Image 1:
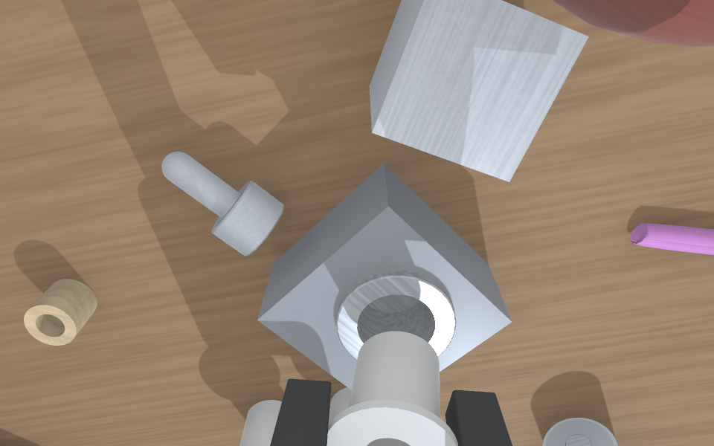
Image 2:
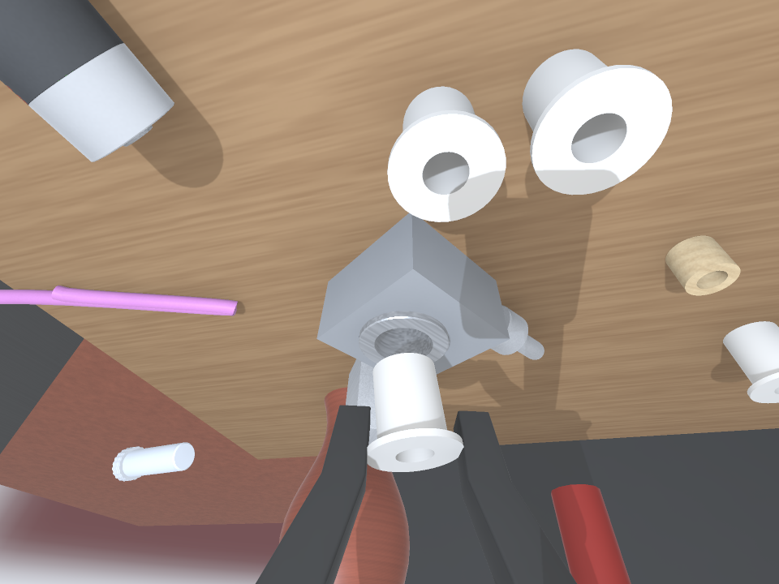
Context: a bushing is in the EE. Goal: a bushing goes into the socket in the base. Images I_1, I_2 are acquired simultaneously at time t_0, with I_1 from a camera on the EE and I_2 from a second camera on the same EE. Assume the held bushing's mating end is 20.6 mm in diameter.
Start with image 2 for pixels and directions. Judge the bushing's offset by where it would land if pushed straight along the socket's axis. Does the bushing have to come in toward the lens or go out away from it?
out
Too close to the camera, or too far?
Too close.
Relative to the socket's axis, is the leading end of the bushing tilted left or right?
left
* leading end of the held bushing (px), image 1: (398, 363)
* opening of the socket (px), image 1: (396, 326)
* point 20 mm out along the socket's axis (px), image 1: (401, 381)
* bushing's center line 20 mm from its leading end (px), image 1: (392, 427)
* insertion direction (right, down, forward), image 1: [0.01, -0.46, 0.89]
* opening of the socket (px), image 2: (403, 345)
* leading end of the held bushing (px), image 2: (403, 370)
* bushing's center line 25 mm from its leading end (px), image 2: (413, 446)
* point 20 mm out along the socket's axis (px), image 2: (403, 397)
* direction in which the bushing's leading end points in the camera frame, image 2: [-0.09, -0.73, 0.68]
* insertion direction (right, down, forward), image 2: [0.03, -0.73, 0.68]
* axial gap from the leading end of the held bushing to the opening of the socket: 11.5 mm
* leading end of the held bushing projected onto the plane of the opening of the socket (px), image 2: (403, 341)
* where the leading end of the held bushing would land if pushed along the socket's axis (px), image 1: (395, 333)
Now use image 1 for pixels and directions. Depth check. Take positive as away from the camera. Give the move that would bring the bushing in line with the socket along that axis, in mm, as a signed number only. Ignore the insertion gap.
-2.4
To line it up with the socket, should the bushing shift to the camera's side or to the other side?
the camera's side
